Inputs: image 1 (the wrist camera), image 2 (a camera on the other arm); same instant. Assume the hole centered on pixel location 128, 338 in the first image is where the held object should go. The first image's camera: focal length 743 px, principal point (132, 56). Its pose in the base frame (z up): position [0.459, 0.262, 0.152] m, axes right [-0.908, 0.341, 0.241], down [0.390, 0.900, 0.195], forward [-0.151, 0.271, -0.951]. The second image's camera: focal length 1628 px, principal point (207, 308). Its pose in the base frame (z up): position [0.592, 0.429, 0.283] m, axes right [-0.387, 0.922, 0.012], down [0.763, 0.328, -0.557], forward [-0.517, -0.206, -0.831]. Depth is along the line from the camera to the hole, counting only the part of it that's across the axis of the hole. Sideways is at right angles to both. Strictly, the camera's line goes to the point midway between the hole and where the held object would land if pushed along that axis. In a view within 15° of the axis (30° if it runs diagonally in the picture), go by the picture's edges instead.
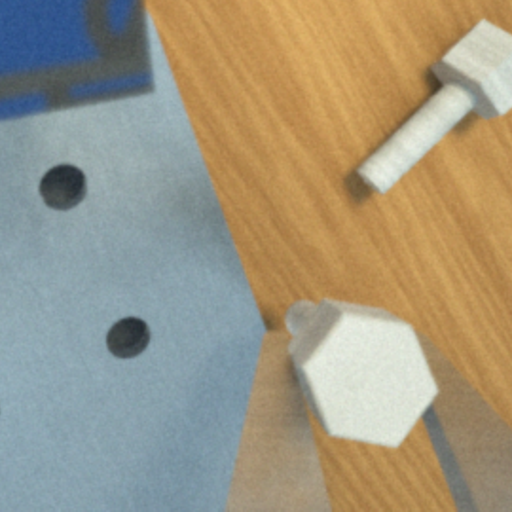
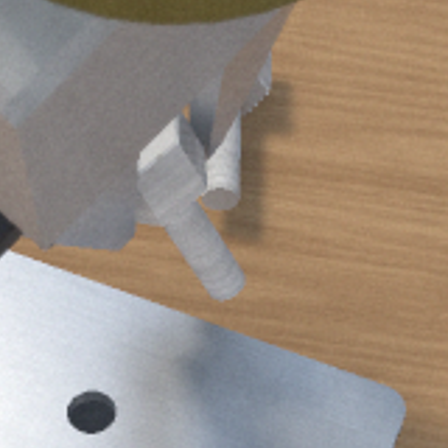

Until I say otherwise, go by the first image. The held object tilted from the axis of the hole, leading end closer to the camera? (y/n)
no
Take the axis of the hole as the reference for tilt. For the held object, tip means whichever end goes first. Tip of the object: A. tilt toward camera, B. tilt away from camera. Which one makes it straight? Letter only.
A
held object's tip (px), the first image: (304, 319)
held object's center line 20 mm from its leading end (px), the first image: (329, 342)
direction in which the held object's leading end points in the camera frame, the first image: [0.00, 0.14, 0.99]
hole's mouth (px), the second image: (91, 412)
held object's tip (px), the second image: (226, 283)
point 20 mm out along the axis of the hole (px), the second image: (86, 354)
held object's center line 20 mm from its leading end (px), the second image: (185, 221)
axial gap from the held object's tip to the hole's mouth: 2.8 mm
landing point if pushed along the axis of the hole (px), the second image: (226, 292)
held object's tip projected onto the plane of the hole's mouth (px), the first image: (297, 312)
